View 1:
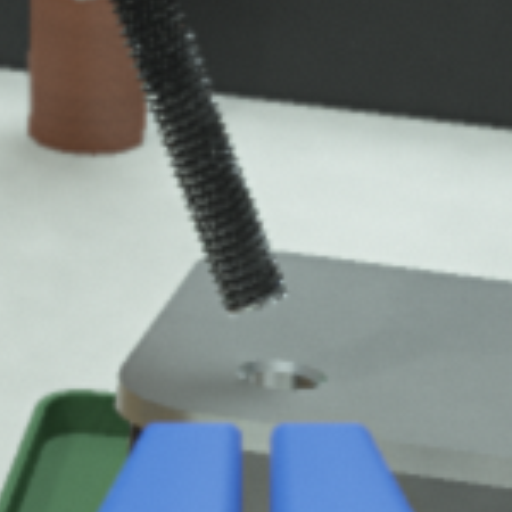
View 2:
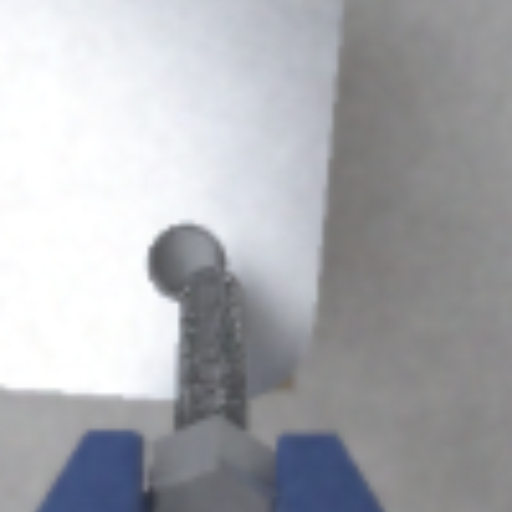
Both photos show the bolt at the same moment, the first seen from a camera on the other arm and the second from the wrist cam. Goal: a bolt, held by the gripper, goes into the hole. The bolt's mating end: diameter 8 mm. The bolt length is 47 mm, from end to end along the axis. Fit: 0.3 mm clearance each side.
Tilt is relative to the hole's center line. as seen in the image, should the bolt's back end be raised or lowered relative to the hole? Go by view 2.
it should be raised.
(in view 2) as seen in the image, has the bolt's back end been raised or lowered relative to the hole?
it's been lowered.
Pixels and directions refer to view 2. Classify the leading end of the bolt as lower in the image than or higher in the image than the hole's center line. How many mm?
lower, 4 mm
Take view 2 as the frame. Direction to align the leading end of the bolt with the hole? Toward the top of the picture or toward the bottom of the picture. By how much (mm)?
up, 4 mm
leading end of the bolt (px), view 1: (257, 302)
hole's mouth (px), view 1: (282, 374)
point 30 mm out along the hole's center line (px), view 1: (307, 122)
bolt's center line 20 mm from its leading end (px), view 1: (195, 139)
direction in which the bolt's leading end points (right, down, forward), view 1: [0.35, 0.93, 0.15]
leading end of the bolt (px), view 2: (211, 292)
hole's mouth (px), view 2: (186, 263)
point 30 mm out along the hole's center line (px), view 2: (186, 267)
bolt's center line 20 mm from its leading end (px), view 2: (211, 375)
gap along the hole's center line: 9 mm
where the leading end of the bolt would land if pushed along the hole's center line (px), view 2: (210, 290)
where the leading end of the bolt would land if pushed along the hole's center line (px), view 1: (249, 379)
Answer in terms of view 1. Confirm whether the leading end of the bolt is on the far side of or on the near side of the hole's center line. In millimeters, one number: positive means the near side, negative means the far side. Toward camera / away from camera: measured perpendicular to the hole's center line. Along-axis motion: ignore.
3
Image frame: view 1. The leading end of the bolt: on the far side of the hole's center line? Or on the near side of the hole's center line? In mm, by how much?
near side, 3 mm
